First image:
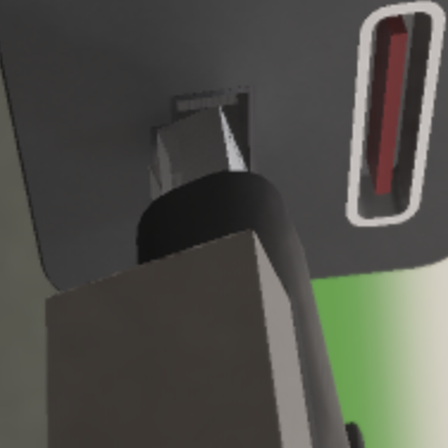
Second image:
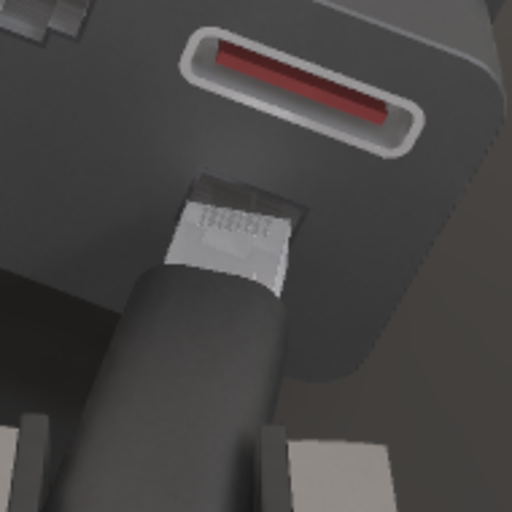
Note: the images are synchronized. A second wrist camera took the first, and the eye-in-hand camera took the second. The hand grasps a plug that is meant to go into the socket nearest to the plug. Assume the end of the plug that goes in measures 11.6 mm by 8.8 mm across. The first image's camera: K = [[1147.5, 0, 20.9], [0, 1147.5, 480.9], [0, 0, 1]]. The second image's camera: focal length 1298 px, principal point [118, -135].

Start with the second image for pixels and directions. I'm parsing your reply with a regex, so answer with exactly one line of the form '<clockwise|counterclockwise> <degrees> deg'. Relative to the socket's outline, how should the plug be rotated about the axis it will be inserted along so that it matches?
clockwise 18 deg

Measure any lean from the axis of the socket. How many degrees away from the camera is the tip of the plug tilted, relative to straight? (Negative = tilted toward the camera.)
2°

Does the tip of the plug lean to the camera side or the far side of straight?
It leans to the far side, by 2°.

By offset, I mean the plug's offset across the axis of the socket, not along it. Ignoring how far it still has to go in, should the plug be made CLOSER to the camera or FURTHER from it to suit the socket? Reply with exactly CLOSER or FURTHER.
CLOSER

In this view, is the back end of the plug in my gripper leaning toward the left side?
Yes
